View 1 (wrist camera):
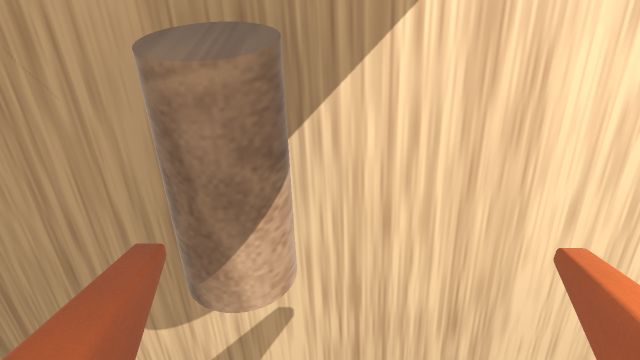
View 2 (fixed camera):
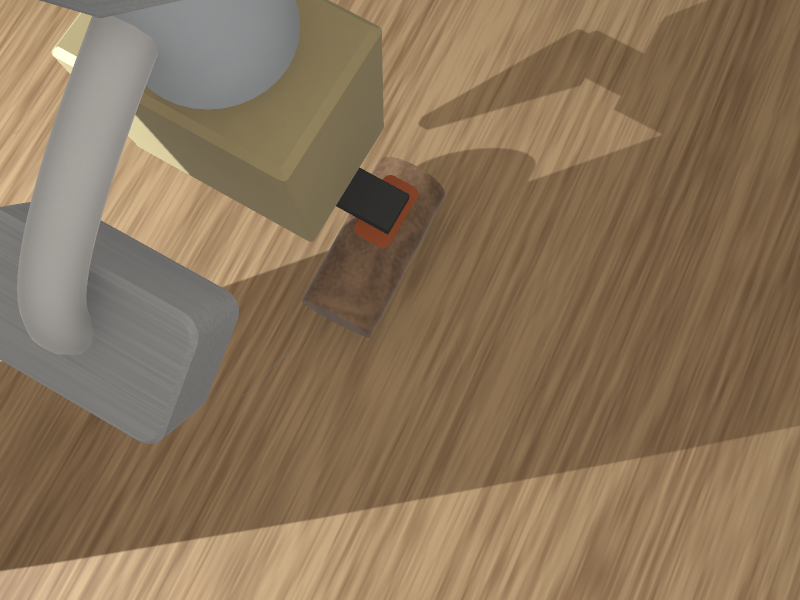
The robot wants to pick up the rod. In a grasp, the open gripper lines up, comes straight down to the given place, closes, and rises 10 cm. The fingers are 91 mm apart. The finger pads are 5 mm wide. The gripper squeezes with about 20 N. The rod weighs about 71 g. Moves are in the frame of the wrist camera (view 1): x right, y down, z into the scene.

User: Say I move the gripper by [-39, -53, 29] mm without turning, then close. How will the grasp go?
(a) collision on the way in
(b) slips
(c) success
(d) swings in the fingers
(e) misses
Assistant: c

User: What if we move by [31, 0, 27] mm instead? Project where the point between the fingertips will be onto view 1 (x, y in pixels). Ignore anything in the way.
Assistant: [458, 238]

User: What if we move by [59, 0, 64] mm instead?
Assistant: [506, 226]

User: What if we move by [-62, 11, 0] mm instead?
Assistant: [93, 298]

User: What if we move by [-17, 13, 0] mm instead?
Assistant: [287, 309]
